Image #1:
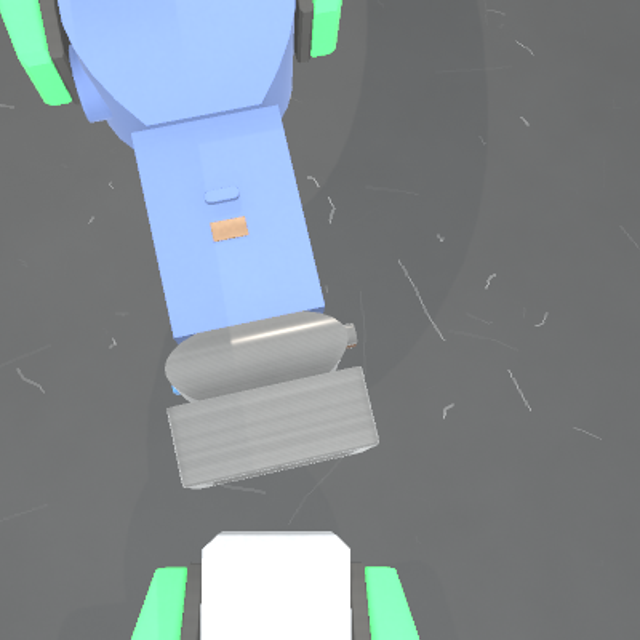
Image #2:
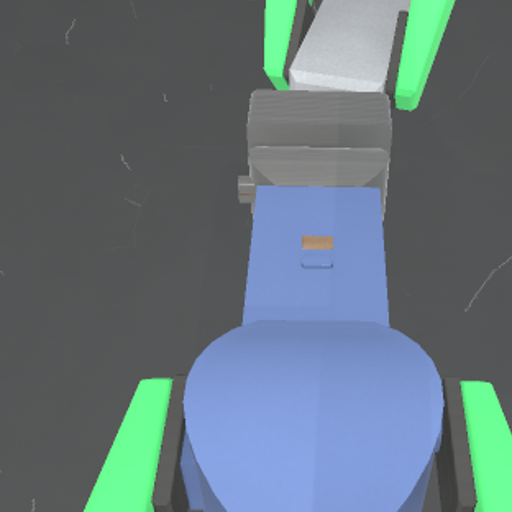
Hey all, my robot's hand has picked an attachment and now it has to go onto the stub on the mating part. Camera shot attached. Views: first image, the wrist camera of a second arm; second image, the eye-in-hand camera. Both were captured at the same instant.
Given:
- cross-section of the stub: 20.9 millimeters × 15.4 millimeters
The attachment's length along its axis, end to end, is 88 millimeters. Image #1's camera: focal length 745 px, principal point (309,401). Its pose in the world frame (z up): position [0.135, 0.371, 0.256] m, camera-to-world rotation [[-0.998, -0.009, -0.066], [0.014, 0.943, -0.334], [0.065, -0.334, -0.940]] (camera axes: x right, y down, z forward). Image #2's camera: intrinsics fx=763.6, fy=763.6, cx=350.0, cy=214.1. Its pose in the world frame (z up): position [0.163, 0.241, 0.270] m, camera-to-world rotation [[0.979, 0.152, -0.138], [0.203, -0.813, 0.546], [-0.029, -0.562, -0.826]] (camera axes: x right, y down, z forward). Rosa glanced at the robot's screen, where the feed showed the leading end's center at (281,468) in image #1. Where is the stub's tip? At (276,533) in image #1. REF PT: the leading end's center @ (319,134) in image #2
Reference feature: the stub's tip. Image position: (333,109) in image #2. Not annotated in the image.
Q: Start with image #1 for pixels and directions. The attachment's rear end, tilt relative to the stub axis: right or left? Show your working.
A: Leading end at (281,468)
50 mm back along its center line: (214,162)
If it were straight, that would be at (283,156)
The difference has a component of 69.2 px left
At about 6.25 px/mm, that's 69.2 / 6.25 = 11.1 mm
Its rear end leans asin(11.1 / 50) = 13° that way, so its leading end points right
Answer: Left
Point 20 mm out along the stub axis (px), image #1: (277,402)
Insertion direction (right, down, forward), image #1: [0.00, 0.99, -0.12]
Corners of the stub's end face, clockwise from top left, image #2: (295,82), (372,93), (369,136), (296,125)
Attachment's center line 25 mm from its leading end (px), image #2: (318,215)
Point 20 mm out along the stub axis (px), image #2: (311,166)
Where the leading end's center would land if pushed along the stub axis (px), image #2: (330,108)
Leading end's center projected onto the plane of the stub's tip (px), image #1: (281,533)

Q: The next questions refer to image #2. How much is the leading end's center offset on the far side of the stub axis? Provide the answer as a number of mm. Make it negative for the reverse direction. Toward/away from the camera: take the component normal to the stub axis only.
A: -0.1
